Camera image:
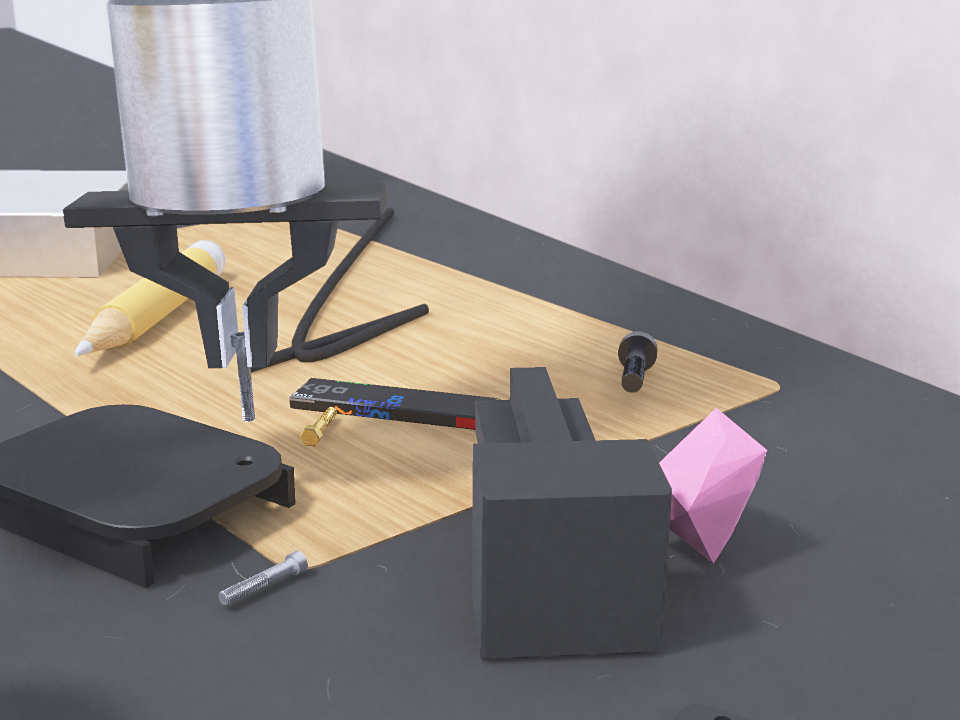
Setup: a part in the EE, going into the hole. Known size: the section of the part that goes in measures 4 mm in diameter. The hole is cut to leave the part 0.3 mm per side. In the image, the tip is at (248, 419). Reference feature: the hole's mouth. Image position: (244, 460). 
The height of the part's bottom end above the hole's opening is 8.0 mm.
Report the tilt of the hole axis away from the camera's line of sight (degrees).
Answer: 65°
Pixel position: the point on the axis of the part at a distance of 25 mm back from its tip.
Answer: (241, 342)
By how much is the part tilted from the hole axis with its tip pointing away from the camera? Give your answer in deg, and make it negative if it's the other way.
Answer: -2
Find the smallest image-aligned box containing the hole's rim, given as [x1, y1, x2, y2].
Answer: [236, 457, 252, 464]
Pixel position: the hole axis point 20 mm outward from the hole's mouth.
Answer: (241, 399)
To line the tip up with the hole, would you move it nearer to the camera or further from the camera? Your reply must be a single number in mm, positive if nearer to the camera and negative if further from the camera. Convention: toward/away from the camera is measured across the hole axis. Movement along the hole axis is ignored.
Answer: 12.5
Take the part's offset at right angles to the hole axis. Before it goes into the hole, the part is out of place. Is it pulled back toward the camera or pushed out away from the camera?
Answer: Pushed out
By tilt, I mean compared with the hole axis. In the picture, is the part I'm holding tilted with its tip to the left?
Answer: No
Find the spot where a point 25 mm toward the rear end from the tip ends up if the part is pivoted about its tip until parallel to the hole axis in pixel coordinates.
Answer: (244, 342)
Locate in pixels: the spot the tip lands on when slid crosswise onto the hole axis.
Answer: (243, 436)
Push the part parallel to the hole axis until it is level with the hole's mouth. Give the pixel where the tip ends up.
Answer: (250, 443)
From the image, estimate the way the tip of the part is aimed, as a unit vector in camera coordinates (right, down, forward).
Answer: [0.03, 0.95, 0.32]
